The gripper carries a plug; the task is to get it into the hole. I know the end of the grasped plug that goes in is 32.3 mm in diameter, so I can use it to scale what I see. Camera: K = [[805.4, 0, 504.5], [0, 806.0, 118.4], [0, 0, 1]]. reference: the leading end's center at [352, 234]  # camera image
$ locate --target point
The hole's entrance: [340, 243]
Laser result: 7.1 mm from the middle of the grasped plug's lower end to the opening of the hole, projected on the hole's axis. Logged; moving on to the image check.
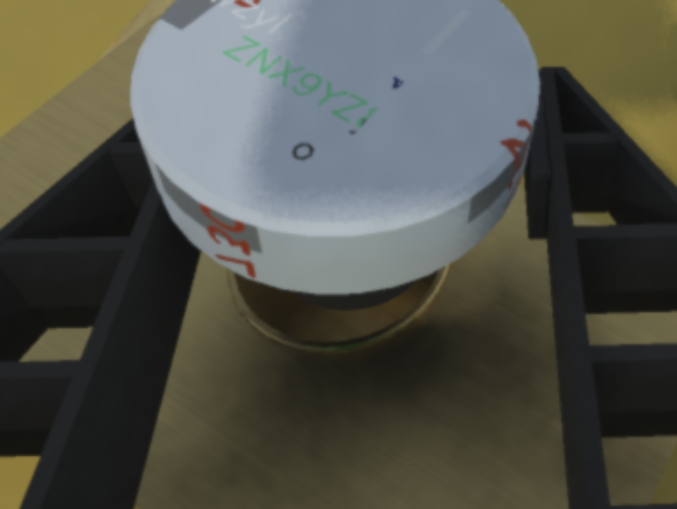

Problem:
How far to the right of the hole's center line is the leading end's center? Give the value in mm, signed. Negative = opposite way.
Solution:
2.0
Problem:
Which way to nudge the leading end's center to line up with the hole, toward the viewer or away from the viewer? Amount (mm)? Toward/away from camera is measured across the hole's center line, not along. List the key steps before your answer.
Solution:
Leading end at [352, 234], hole at [340, 243]
Gap along the axis ≈ 7.1 mm
Pushed straight in, it lands at [358, 259]
Its miss has a component of 20.4 px toward the viewer
Scale that way ≈ 5.46 px/mm
Offset = 20.4 / 5.46 = 3.7 mm
Answer: 3.7 mm away
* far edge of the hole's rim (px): [320, 165]
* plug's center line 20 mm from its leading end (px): [347, 150]
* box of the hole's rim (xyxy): [234, 161, 444, 340]
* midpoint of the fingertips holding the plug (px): [380, 103]
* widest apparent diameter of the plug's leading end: 168 px
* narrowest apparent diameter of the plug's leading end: 140 px
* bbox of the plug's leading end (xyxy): [266, 168, 434, 310]
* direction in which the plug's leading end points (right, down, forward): [-0.12, 0.65, 0.75]
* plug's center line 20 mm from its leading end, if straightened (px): [330, 150]
